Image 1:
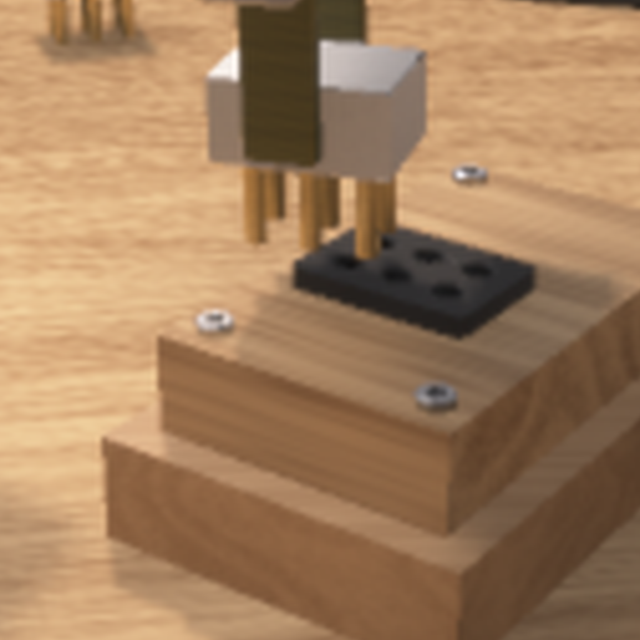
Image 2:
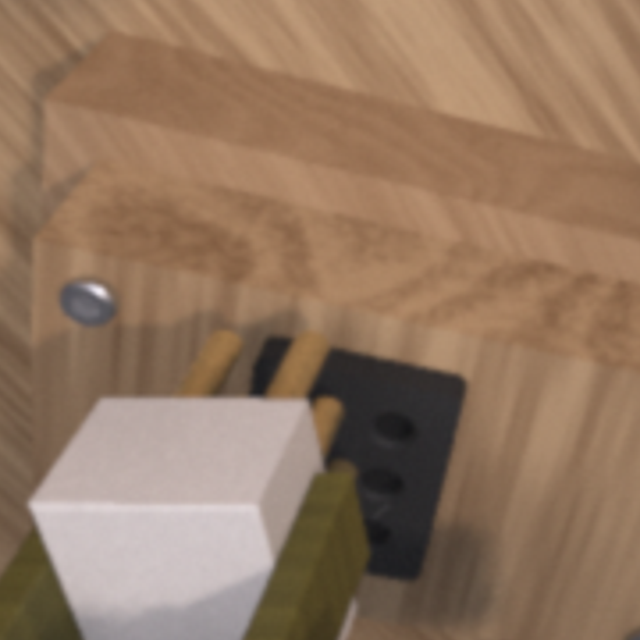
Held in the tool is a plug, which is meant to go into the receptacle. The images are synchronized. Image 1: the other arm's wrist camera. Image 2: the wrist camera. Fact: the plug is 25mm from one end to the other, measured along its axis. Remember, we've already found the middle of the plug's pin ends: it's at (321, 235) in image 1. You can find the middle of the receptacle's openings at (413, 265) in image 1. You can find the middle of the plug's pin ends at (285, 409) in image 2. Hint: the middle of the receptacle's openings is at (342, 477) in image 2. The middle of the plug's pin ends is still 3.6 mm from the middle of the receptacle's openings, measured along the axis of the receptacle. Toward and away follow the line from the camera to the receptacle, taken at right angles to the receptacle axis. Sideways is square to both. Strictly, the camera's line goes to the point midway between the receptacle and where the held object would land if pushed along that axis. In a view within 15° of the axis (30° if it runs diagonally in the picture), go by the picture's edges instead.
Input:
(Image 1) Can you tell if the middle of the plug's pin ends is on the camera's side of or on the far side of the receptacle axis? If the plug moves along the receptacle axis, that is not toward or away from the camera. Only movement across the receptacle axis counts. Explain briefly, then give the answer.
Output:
Image 1: leading end at (321, 235), receptacle at (413, 265)
Image 2: leading end at (285, 409), receptacle at (342, 477)
Let g be the gap along the axis, d the offset away from image 1's camera, and s the offset to the right in image 1
s ≈ -12.8 mm
In image 1 it looks 3.7 mm out along the axis: 0.91 g + 0.42 d + 0.01 s = 3.7
In image 2 it looks -4.6 mm out along the axis: 0.74 g - 0.43 d + 0.52 s = -4.6
Solving: g = 3.6 mm, d = 1.4 mm
So: far side
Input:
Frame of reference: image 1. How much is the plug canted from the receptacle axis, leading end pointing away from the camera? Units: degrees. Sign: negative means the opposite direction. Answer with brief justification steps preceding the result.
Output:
If it were straight, the plug would be seen about 66° from end-on
It's seen about 65° from end-on
Its rear end leans 66 - 65 = 1° towards the camera, so its leading end points away from the camera
So: +1
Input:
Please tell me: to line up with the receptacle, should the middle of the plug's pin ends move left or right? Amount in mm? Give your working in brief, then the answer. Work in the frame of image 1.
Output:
Leading end at (321, 235), receptacle at (413, 265)
Gap along the axis ≈ 3.6 mm
Pushed straight in, it lands at (321, 259)
Its miss has a component of 92.7 px left
Scale that way ≈ 7.23 px/mm
Offset = 92.7 / 7.23 = 12.8 mm
So: right, 12.8 mm
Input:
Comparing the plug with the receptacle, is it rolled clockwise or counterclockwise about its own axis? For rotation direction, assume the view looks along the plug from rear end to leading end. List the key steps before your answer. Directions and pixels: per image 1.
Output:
Across its leading end, its midline runs from (259, 227) to (384, 242)
Matched to the receptacle, that would run from (268, 220) to (376, 250)
So it's rolled about 17° counterclockwise
So: counterclockwise
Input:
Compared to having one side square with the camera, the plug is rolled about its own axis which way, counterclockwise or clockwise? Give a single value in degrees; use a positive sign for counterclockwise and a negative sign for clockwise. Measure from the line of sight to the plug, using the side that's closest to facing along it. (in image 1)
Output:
-19
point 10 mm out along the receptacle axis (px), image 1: (415, 198)
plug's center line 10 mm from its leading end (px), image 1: (319, 168)
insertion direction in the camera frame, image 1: [-0.01, 0.88, 0.47]
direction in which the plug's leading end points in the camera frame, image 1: [0.02, 0.87, 0.49]
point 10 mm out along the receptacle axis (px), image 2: (315, 552)
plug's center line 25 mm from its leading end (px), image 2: (180, 621)
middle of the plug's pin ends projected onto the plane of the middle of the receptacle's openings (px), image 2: (296, 384)
